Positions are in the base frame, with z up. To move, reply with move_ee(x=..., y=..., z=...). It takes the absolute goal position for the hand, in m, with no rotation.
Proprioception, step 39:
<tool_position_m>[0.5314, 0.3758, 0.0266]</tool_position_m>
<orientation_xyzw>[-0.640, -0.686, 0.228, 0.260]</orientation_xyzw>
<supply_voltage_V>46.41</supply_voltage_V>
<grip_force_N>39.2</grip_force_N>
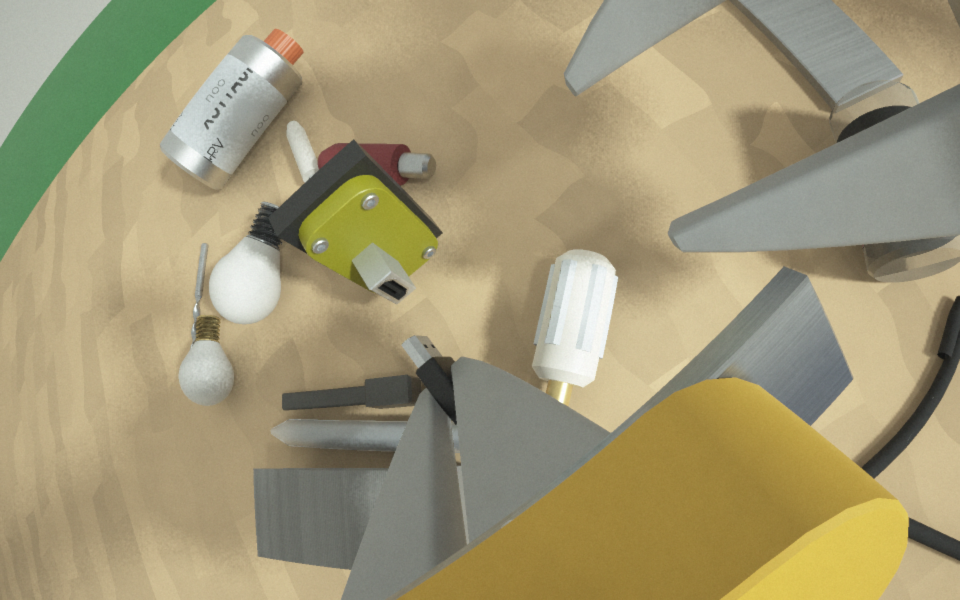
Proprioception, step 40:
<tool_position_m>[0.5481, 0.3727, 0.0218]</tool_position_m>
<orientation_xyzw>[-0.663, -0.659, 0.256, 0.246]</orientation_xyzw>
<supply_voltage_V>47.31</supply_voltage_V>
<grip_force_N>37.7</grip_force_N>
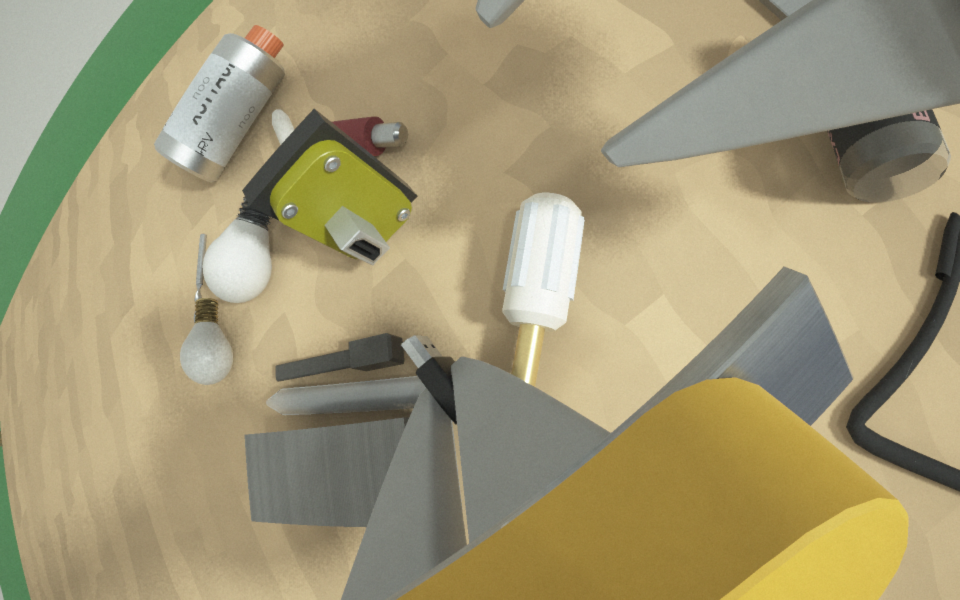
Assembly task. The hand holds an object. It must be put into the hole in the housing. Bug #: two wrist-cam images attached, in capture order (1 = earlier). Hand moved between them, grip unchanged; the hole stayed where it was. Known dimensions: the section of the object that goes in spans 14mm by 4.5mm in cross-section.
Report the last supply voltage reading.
47.31 V
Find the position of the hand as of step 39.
[0.5314, 0.3758, 0.0266]
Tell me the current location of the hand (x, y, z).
[0.5481, 0.3727, 0.0218]
